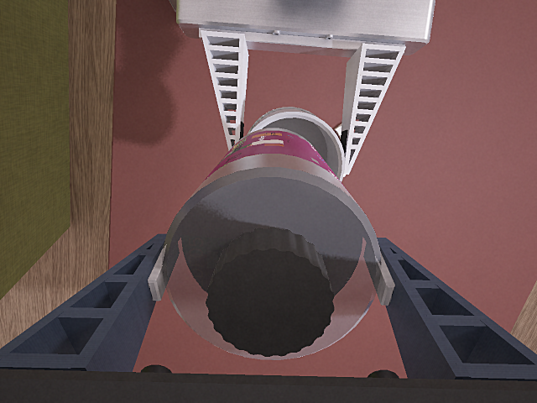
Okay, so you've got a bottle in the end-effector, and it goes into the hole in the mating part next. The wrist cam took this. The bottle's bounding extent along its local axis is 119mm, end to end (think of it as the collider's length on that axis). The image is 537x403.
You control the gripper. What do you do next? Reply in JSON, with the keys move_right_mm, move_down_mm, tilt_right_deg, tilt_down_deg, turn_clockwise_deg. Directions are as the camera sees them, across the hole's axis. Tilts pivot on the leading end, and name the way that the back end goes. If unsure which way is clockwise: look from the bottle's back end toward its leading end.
{"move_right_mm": 12.3, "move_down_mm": -2.1, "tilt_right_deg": 0, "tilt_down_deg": 0, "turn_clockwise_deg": 0}
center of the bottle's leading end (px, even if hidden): (272, 180)
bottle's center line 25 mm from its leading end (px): (272, 192)
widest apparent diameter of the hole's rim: 95 px
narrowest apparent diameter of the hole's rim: 93 px
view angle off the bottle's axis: 14°
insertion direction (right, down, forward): [0.02, -0.33, 0.94]
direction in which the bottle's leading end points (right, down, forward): [0.02, -0.33, 0.94]
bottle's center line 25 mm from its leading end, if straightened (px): (272, 191)
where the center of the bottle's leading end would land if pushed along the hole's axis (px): (273, 170)
